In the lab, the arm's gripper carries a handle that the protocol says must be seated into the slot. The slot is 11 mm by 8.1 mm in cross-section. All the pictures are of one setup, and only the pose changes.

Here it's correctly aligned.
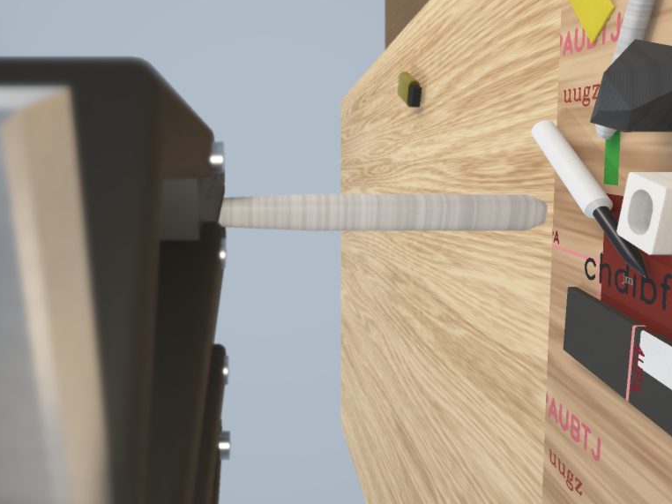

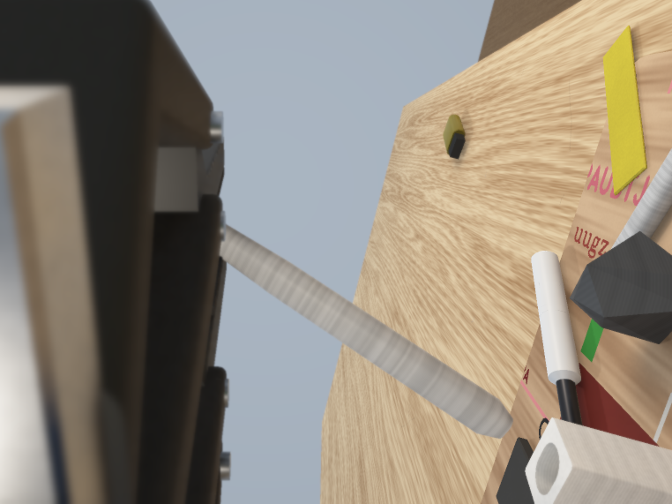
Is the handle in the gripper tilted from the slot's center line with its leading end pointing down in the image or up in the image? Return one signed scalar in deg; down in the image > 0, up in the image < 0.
19

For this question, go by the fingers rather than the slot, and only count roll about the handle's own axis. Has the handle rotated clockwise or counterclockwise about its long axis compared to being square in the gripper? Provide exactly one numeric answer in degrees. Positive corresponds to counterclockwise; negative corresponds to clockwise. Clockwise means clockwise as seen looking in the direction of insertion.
2

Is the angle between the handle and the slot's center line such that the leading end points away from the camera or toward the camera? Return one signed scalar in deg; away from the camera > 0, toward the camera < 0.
-1

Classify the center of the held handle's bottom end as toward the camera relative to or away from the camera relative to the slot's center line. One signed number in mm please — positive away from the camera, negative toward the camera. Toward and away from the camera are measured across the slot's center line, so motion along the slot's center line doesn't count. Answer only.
-4.5

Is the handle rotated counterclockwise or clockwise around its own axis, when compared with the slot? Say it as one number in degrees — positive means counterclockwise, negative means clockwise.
1
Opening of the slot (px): (546, 468)
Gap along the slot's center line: 10.9 mm

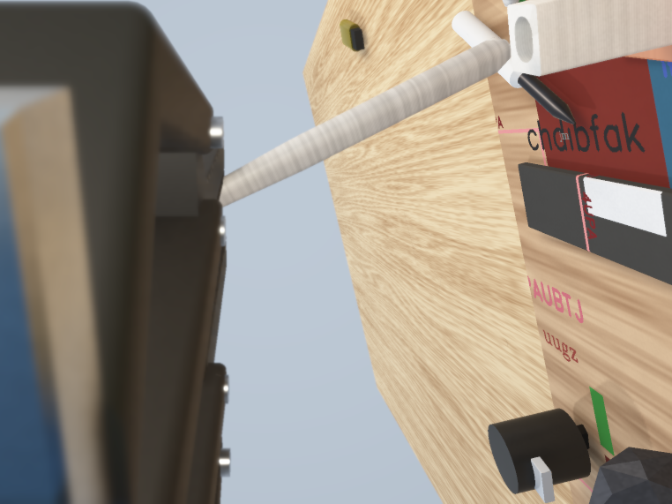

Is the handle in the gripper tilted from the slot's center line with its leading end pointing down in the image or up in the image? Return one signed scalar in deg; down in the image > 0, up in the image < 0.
-13

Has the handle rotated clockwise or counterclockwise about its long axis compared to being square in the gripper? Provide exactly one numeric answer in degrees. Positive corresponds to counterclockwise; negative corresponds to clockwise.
-26

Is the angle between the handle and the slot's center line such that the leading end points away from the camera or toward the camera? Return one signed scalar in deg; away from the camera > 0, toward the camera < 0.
2

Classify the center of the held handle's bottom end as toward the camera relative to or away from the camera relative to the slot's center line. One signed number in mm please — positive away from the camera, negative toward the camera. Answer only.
-1.1

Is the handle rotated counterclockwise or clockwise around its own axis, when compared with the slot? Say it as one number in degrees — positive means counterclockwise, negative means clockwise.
-28
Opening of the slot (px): (523, 39)
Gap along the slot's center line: 4.9 mm

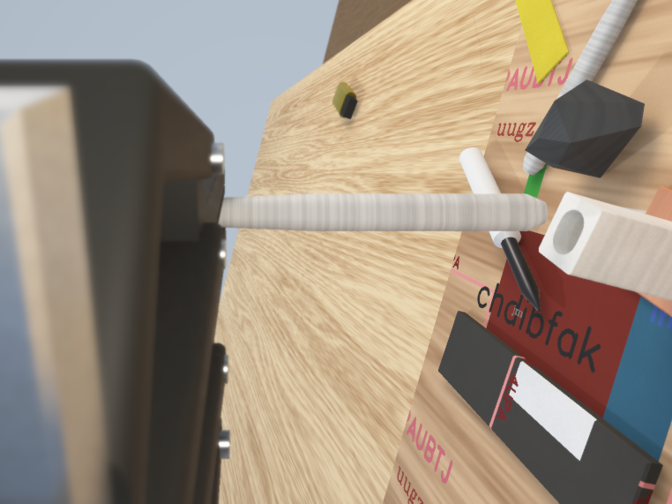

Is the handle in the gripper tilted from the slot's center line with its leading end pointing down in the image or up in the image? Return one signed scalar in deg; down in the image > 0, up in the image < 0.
-15

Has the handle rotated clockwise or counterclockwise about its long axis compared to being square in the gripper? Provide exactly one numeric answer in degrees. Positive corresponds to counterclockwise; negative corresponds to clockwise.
22

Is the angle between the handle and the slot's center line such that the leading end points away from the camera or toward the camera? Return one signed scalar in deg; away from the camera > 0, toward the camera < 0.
-8

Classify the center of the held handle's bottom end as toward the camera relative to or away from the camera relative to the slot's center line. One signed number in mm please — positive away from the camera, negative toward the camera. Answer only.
2.6

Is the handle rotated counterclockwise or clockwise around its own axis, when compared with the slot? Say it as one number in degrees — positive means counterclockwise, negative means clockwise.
22
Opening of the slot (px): (567, 232)
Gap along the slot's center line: 5.6 mm

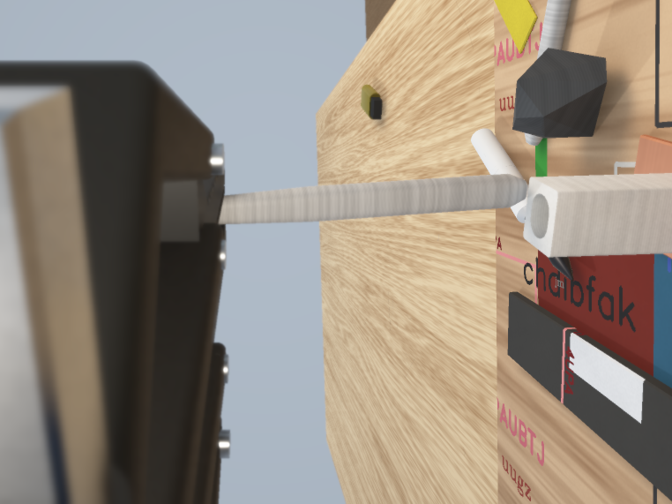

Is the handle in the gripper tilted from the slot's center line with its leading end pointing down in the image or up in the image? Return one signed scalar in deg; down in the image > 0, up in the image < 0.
-2

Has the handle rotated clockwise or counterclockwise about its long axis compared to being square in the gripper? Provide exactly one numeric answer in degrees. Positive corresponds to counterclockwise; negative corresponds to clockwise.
0

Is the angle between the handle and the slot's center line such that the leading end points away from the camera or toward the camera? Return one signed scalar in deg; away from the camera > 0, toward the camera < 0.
6

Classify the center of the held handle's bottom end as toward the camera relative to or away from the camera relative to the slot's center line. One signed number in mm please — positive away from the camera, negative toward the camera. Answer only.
6.9

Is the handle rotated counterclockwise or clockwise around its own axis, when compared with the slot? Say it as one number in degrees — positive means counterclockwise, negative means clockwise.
-2
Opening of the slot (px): (539, 216)
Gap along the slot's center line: 0.3 mm

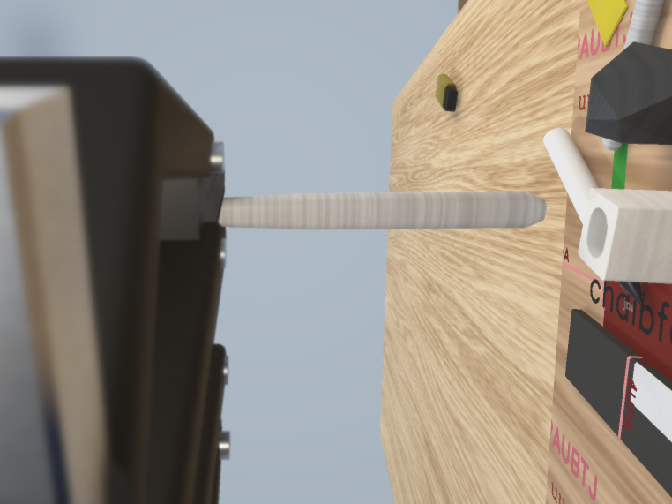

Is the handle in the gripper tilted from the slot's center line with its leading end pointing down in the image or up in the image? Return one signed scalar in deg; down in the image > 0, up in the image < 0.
-3

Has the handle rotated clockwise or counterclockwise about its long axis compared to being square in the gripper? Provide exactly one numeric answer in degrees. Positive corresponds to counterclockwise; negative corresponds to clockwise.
0

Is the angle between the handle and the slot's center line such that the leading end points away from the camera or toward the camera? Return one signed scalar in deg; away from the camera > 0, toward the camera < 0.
7

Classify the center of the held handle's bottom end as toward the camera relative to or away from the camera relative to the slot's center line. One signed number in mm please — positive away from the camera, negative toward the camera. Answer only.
12.2

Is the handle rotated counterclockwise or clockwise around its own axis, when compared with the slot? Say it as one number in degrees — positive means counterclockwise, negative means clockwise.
0
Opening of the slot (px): (596, 232)
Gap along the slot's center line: 6.7 mm
